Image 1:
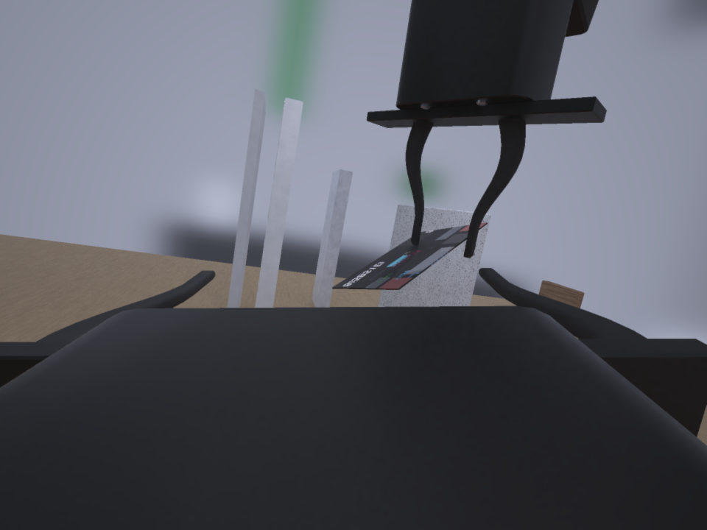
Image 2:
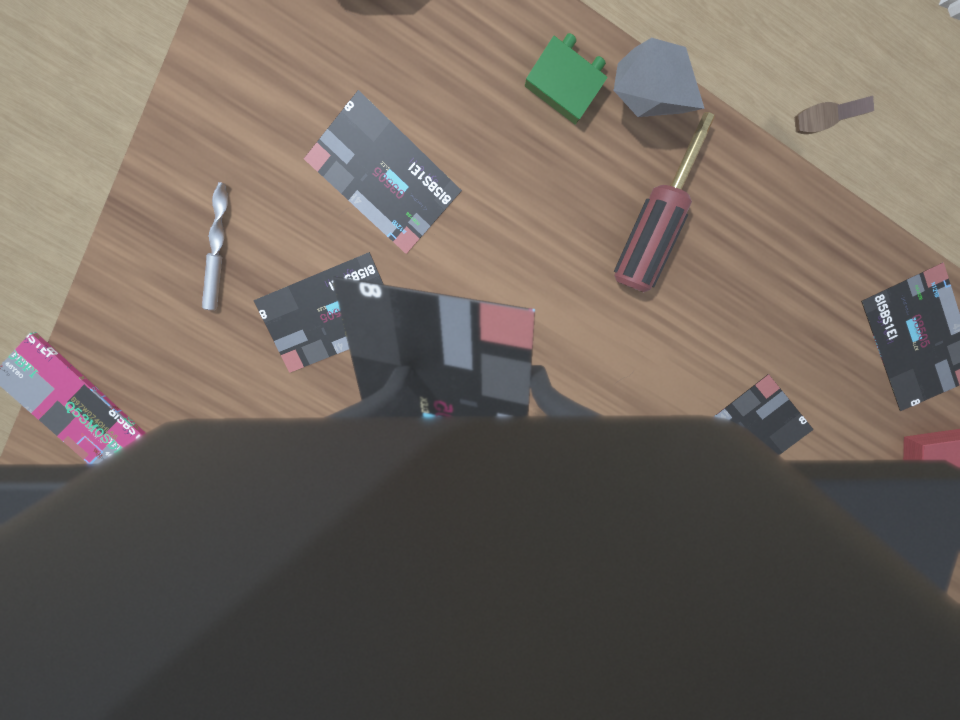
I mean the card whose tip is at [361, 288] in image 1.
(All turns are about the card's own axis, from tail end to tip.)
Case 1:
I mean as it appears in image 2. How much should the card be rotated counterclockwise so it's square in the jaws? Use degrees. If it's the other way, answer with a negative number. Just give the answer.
18

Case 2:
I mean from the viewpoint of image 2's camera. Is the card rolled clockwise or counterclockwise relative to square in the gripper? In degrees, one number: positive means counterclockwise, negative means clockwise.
-18

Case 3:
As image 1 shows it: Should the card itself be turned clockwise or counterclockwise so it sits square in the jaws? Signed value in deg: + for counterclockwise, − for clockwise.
-18

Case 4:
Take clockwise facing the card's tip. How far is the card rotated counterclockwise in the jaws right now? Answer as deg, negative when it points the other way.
18
